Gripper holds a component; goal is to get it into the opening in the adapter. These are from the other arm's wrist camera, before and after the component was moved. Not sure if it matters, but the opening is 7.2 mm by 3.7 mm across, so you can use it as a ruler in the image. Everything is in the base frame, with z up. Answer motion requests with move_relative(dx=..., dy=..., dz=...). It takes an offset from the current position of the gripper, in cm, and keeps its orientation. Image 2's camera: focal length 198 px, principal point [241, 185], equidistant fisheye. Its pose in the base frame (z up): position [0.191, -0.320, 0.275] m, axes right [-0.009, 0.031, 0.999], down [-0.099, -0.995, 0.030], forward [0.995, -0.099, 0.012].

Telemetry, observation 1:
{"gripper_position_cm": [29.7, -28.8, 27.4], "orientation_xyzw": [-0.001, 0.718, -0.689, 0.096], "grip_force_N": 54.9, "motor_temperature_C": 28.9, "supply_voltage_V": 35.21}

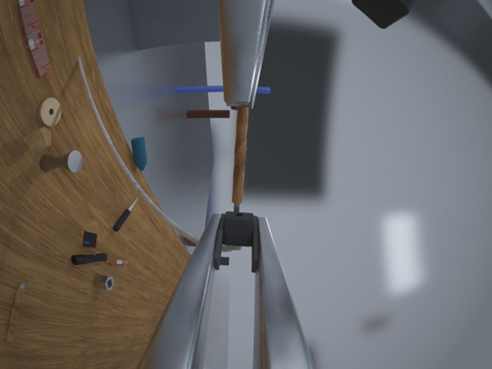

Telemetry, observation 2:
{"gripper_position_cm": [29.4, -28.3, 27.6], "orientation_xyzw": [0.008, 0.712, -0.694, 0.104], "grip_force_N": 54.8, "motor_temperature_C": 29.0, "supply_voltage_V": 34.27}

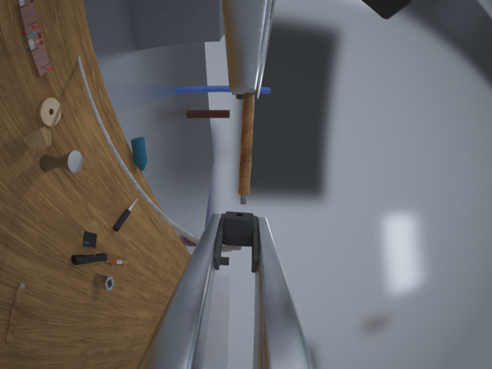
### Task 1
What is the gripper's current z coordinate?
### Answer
27.6
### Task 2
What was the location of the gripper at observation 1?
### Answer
[29.7, -28.8, 27.4]
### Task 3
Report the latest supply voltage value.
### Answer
34.27 V
